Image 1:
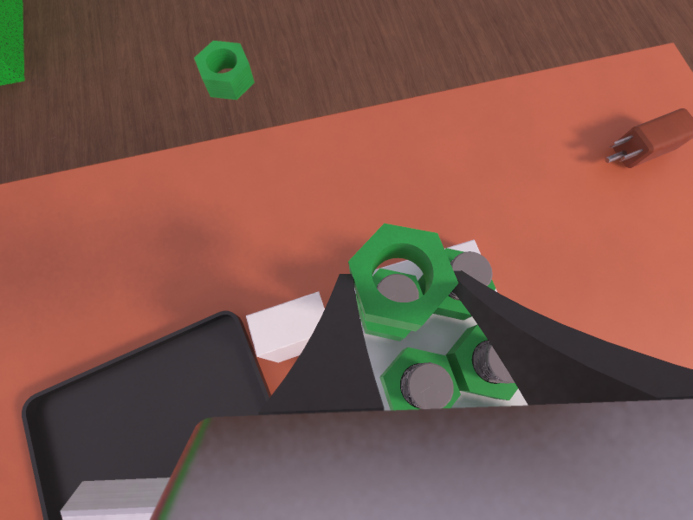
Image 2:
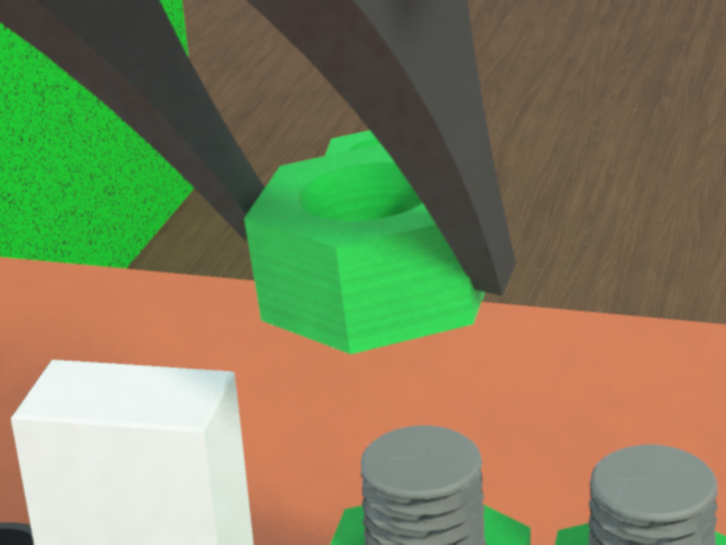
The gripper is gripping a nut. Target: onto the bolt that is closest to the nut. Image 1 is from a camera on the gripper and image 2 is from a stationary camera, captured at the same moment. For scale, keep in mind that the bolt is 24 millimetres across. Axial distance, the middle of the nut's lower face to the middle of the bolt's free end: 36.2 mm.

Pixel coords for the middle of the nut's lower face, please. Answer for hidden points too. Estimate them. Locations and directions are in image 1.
(398, 284)

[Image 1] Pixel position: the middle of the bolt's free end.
(397, 294)

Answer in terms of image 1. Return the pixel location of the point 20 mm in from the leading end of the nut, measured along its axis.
(402, 272)

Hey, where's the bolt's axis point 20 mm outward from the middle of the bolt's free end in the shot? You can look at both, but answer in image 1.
(403, 285)

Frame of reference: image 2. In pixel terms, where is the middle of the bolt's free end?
(420, 457)

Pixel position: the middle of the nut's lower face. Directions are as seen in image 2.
(379, 293)

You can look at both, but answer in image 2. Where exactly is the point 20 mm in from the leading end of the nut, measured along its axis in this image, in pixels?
(367, 192)

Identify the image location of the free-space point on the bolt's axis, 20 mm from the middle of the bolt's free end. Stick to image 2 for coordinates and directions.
(416, 367)

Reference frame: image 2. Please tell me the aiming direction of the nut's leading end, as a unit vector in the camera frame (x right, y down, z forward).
[0.11, 0.89, 0.44]

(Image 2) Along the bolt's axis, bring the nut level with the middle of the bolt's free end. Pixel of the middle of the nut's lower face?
(389, 459)

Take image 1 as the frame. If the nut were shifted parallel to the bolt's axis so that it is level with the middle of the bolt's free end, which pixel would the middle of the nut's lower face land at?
(388, 300)

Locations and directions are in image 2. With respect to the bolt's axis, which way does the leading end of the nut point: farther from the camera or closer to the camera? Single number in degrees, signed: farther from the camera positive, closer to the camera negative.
-2

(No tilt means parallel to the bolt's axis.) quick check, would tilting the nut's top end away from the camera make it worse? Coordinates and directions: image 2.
yes

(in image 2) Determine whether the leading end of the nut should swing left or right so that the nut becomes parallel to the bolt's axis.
Left

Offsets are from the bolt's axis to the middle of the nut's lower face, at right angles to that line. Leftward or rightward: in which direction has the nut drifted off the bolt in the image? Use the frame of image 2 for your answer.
Leftward

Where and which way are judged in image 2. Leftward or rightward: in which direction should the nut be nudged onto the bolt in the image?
Rightward
